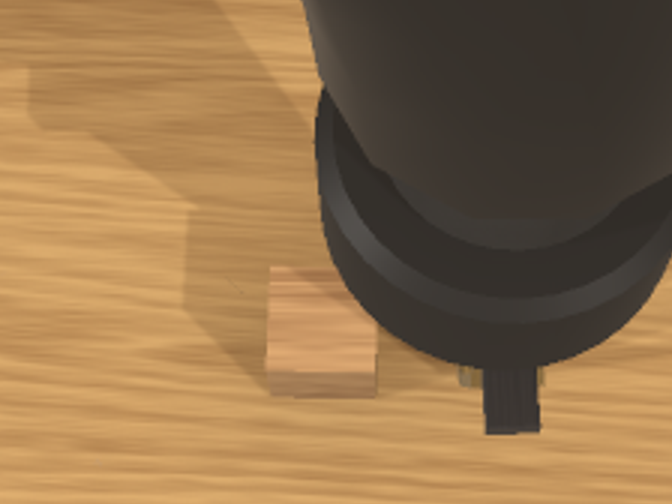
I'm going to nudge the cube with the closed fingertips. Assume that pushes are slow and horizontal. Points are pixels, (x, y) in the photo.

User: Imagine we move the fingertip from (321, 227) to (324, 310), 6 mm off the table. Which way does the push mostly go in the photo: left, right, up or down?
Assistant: down

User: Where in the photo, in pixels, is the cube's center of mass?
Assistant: (323, 333)

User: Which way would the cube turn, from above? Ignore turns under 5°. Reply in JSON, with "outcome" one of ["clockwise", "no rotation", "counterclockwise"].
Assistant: {"outcome": "no rotation"}
